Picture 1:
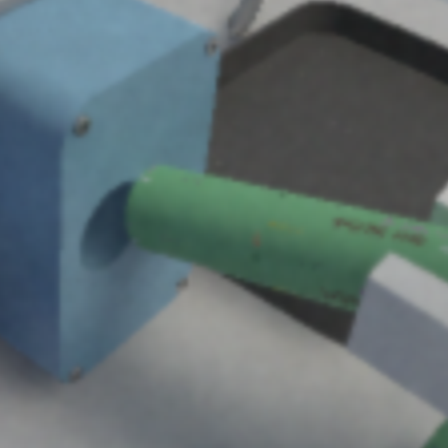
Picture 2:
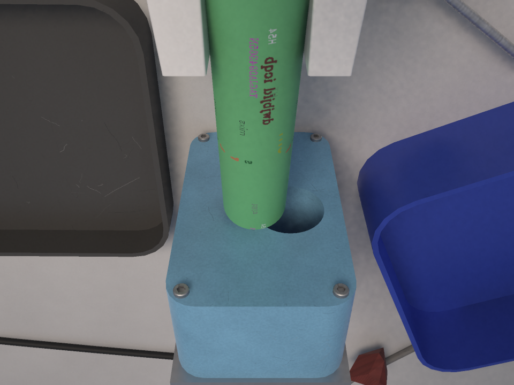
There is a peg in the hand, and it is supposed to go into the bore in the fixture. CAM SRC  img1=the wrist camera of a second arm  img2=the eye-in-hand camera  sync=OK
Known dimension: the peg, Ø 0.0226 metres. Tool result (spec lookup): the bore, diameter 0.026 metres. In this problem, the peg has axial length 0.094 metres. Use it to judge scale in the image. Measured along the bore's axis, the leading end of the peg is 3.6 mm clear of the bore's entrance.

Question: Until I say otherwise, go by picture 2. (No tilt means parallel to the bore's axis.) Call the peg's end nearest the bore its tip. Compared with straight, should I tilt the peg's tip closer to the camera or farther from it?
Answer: Closer to the camera.

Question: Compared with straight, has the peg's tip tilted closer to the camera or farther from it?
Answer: Farther from the camera.

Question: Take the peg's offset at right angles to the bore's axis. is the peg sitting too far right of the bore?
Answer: no

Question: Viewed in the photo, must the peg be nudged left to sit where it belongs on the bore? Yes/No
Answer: No

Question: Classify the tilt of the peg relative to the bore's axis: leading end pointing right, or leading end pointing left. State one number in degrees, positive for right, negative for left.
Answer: -1
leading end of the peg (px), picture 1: [155, 208]
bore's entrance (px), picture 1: [113, 226]
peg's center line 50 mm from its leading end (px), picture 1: [318, 249]
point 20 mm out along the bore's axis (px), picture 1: [174, 263]
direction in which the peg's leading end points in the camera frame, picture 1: [-0.73, -0.16, 0.66]
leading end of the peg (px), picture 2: [254, 202]
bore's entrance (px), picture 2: [288, 208]
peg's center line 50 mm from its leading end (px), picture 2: [255, 109]
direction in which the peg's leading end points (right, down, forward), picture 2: [-0.01, 0.53, 0.85]
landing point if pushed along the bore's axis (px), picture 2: [254, 209]
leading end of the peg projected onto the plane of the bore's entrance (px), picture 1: [144, 201]

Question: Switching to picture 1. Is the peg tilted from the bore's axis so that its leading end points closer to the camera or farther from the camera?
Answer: farther

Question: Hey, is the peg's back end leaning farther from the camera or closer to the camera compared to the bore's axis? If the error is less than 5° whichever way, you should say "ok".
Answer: closer
